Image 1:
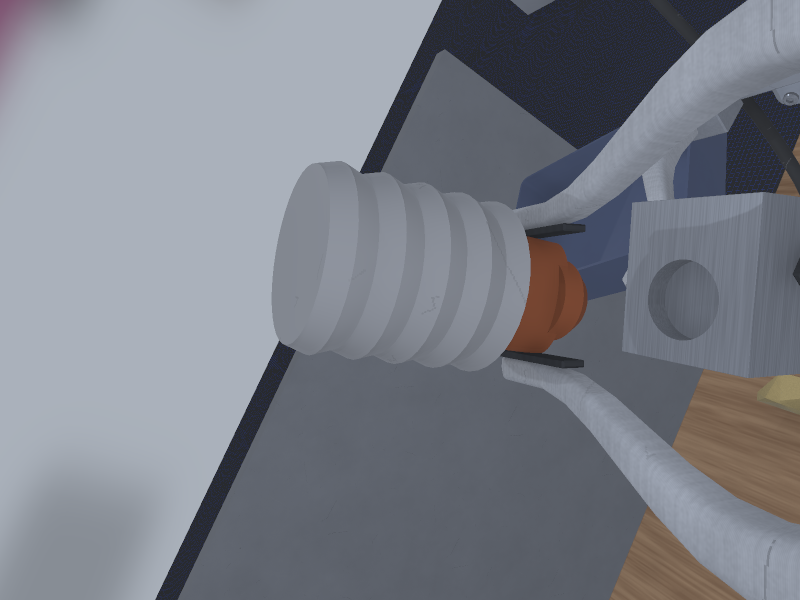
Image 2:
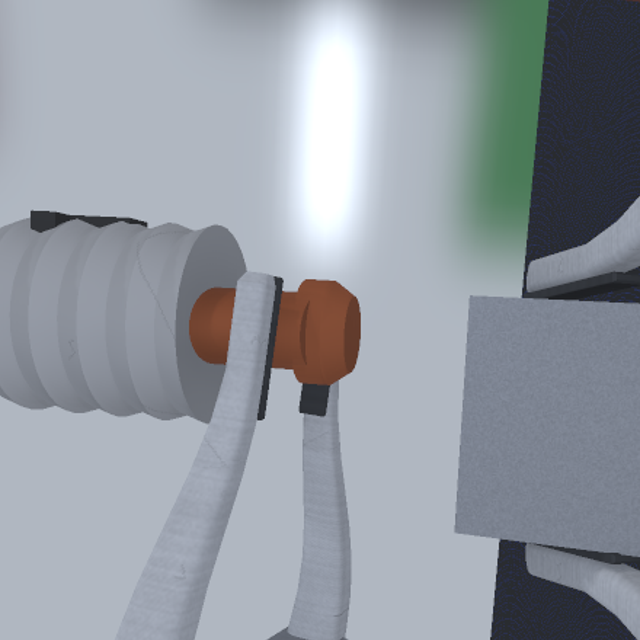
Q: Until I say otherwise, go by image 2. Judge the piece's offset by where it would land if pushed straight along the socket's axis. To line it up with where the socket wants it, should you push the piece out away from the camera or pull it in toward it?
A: Pull in
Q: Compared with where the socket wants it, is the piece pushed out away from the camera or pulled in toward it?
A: Pushed out
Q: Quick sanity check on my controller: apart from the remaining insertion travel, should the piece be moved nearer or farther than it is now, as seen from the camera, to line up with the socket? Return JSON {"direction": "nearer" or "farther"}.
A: {"direction": "nearer"}
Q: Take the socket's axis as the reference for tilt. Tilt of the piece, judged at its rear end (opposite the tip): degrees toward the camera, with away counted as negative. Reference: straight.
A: 8°
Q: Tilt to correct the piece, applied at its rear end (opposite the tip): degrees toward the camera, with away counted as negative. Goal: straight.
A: -8°
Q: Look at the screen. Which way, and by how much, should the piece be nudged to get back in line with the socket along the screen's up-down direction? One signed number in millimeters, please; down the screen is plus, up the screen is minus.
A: +10.8 mm
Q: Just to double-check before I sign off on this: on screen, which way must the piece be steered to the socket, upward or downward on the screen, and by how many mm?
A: Downward, 10.8 mm
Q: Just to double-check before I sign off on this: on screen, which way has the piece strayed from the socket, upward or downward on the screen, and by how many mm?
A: Upward, 10.8 mm
